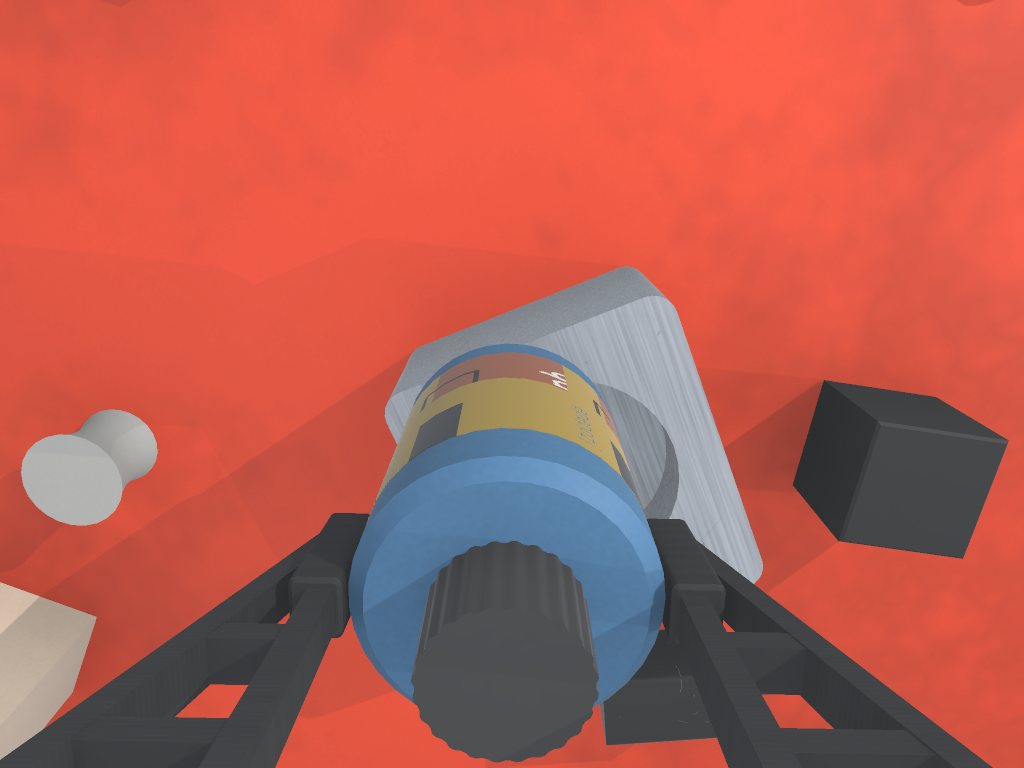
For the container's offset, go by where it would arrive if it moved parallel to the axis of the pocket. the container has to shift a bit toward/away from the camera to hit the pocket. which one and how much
away, 12 mm
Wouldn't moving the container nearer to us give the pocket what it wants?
No
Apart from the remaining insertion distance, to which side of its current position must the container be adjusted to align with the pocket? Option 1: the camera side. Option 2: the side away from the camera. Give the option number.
2
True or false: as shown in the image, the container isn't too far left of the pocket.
False
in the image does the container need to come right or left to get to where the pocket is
right
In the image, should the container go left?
No
